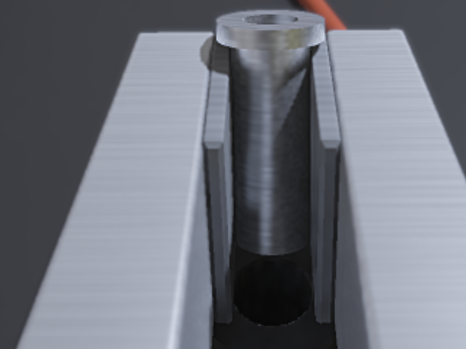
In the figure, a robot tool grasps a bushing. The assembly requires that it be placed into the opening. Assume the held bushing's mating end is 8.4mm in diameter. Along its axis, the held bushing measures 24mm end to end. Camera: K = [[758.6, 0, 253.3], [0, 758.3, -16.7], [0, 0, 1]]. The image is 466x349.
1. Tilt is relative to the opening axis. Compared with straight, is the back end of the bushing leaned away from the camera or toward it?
Away from the camera

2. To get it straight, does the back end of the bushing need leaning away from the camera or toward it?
Toward the camera

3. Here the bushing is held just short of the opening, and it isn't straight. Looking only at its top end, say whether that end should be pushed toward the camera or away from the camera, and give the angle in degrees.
Toward the camera, 20°

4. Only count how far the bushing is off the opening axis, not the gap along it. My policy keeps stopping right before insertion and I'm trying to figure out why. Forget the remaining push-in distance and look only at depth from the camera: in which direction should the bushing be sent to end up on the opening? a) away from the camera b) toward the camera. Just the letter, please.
b

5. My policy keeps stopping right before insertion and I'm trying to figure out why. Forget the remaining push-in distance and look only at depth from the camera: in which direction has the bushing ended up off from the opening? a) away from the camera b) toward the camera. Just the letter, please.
a

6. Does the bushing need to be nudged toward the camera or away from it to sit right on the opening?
Toward it
